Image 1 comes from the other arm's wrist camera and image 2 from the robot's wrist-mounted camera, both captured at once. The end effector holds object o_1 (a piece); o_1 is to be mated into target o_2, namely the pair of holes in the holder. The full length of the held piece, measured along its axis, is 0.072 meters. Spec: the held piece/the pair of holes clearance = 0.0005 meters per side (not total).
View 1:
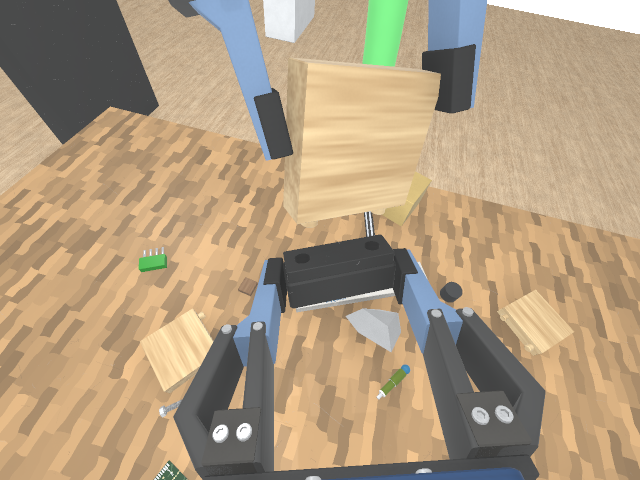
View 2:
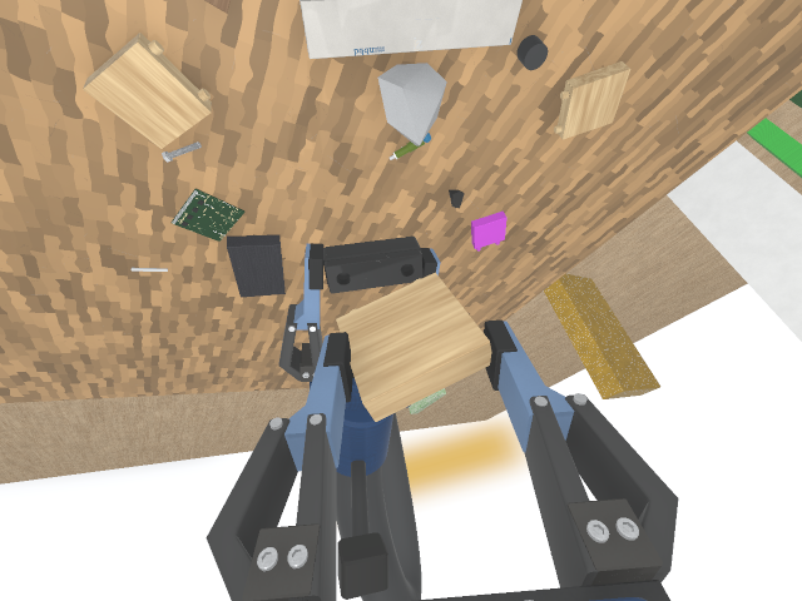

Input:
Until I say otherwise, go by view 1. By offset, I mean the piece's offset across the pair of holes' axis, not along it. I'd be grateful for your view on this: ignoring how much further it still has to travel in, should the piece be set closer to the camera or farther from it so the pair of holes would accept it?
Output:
farther
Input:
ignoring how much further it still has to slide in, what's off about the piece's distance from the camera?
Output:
it's too close
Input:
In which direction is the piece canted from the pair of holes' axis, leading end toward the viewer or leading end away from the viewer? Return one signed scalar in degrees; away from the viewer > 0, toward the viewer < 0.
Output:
1
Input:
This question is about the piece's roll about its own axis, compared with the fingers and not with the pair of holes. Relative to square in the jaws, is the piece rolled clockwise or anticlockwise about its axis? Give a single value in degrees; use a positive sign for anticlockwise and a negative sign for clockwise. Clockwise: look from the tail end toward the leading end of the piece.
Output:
14
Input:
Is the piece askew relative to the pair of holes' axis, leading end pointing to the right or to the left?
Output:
left
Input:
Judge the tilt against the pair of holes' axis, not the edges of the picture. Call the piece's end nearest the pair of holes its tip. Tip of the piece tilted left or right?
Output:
Left
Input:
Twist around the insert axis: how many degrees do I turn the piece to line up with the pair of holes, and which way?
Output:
15°, clockwise
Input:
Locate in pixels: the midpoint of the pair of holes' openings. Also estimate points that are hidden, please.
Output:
(337, 251)
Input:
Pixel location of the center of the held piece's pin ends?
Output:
(344, 217)
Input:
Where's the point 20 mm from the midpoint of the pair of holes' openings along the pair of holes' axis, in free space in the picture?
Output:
(336, 223)
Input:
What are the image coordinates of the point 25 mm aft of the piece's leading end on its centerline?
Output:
(352, 174)
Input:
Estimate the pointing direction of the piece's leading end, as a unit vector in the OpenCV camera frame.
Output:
[-0.10, 0.81, 0.58]
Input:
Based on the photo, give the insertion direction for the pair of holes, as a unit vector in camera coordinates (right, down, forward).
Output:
[0.07, 0.83, 0.56]
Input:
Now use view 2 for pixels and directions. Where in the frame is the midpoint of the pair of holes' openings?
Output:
(375, 274)
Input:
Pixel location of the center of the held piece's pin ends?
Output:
(387, 298)
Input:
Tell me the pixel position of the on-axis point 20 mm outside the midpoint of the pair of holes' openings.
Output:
(379, 289)
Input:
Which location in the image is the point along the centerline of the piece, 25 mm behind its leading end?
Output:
(399, 323)
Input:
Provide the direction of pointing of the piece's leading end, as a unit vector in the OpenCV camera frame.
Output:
[-0.33, -0.57, 0.76]
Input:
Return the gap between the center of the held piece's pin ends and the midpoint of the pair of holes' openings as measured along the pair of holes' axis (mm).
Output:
25.7
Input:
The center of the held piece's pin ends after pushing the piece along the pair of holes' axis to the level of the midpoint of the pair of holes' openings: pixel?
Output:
(381, 278)
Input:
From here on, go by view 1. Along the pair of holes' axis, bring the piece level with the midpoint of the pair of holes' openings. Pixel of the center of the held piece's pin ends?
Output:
(345, 254)
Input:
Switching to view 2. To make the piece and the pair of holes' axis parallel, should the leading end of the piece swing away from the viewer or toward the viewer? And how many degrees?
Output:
4 degrees away
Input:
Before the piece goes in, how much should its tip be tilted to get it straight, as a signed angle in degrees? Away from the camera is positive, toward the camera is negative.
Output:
+4°
